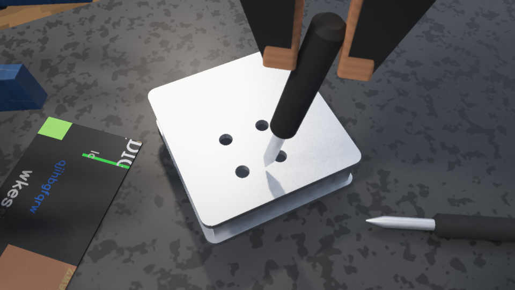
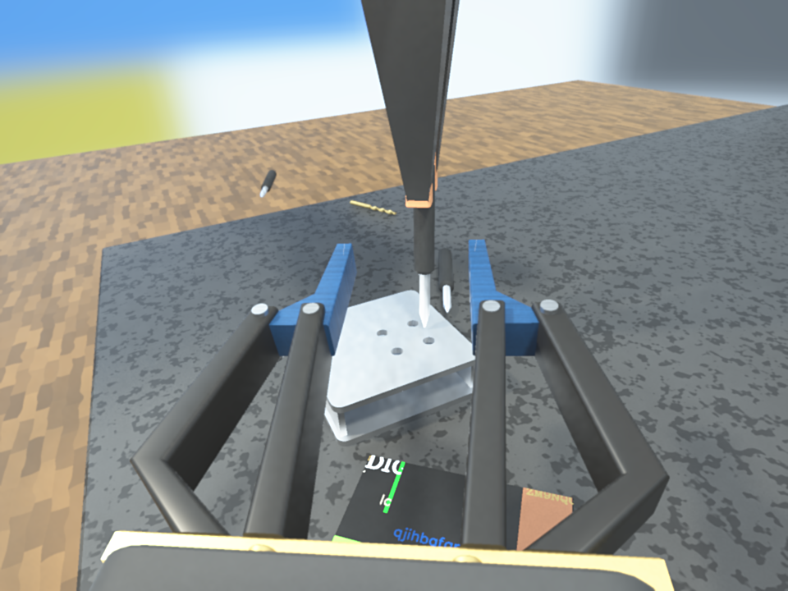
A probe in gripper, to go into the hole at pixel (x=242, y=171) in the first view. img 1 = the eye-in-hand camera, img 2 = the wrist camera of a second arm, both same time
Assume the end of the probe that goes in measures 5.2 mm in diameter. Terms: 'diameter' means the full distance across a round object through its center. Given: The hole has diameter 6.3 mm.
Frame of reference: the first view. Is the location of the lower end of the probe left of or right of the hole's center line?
Right
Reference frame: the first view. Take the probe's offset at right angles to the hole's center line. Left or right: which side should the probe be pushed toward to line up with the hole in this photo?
left
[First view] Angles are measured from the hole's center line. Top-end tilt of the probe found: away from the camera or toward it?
The top end is tilted 2° toward the camera.
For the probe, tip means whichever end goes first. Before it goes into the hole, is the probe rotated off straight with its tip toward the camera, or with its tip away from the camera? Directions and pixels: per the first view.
It's rotated with its tip away from the camera.
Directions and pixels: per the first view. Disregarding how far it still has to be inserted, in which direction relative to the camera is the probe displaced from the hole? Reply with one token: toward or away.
away
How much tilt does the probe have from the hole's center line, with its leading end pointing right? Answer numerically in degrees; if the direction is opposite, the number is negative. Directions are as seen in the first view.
-11
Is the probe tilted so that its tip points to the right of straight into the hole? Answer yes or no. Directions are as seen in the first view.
no
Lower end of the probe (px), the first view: [265, 166]
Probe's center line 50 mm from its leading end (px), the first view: [297, 97]
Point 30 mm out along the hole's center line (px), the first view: [240, 133]
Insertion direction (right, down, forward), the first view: [0.00, 0.53, 0.85]
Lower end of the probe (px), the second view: [424, 327]
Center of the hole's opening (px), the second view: [428, 340]
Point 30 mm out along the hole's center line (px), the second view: [427, 289]
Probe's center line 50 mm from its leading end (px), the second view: [424, 233]
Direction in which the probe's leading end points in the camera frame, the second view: [0.03, 0.94, 0.34]
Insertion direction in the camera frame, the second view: [0.05, 0.86, 0.51]
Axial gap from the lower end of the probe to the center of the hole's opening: 1.8 mm
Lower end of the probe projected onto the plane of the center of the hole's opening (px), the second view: [424, 329]
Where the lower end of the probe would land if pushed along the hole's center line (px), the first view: [265, 168]
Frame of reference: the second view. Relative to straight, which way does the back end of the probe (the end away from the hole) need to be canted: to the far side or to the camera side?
Camera side
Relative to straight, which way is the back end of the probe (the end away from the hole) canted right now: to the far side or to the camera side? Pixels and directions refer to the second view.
Far side
